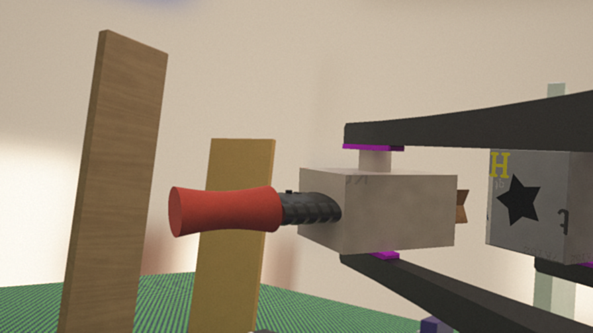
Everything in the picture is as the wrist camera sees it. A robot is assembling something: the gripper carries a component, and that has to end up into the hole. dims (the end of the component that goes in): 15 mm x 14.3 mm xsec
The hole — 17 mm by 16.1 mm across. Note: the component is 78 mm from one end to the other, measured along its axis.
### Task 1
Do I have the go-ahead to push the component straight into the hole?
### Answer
Yes. It's lined up and straight, so slide it straight in.
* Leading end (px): [453, 203]
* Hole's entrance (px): [519, 201]
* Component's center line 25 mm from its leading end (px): [379, 205]
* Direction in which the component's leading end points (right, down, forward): [0.91, 0.01, 0.41]
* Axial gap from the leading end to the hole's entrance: 0.0268 m
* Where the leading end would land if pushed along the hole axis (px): [518, 200]
